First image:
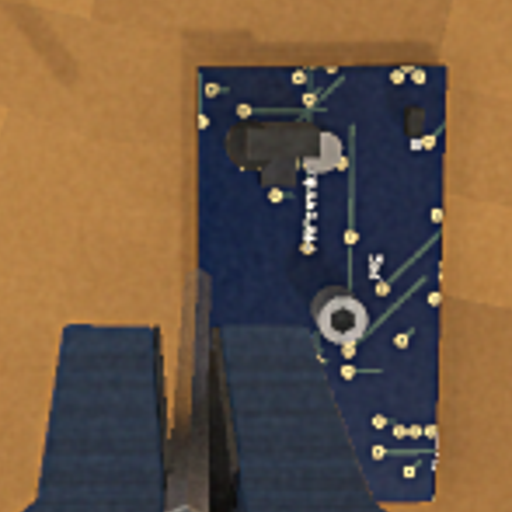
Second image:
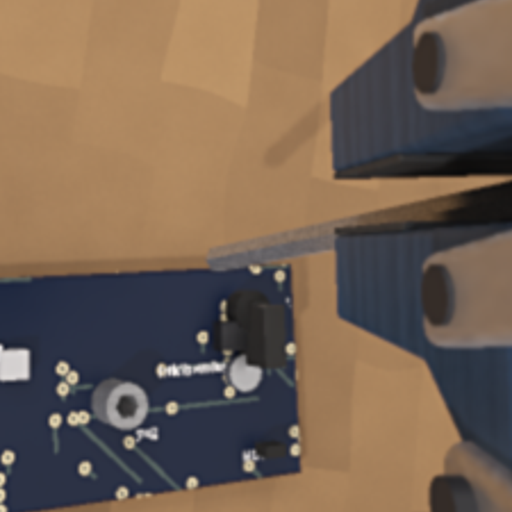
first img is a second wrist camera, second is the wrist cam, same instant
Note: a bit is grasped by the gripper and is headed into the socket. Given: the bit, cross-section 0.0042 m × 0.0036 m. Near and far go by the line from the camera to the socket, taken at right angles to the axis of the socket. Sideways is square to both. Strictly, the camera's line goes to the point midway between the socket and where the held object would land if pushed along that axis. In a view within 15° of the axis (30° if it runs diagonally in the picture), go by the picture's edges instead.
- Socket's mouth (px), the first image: (343, 320)
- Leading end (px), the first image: (197, 281)
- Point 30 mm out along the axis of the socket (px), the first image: (393, 396)
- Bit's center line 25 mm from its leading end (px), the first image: (194, 335)
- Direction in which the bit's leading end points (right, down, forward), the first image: [0.12, -0.10, 0.99]
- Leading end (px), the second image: (215, 259)
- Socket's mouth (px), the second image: (127, 406)
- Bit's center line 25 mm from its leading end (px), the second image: (322, 238)
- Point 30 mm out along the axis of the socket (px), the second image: (228, 441)
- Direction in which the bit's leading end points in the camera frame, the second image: [-0.36, 0.15, 0.92]
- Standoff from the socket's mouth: 13 mm
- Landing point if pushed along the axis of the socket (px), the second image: (176, 259)
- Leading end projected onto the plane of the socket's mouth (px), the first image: (189, 257)
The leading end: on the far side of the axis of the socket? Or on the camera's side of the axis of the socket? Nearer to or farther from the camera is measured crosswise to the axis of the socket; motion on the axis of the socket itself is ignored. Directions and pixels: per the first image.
Camera's side
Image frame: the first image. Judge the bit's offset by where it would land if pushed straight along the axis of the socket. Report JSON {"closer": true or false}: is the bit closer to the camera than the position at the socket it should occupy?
{"closer": true}
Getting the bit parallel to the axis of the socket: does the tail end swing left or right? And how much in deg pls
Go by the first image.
5° right
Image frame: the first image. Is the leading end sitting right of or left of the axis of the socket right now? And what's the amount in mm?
17 mm left
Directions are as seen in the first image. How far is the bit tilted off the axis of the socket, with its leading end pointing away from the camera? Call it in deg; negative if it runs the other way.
4
